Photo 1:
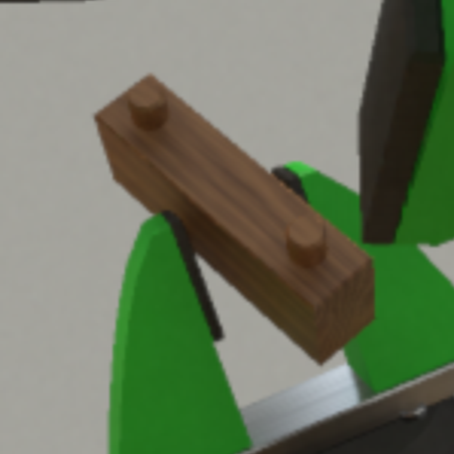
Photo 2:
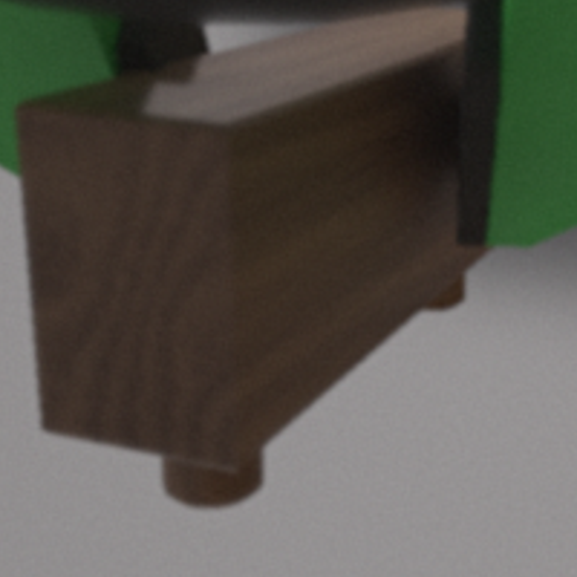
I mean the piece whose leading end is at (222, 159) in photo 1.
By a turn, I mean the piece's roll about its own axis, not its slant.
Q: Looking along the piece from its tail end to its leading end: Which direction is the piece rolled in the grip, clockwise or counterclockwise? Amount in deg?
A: clockwise, 19.8 deg

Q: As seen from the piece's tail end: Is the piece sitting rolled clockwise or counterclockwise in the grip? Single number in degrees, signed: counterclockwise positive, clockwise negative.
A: -19.8

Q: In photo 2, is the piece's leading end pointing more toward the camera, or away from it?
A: away

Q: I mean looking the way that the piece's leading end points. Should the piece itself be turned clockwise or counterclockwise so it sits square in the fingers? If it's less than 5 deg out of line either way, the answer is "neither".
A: counterclockwise

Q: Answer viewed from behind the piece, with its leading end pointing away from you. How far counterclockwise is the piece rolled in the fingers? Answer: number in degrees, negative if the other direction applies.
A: -19.8
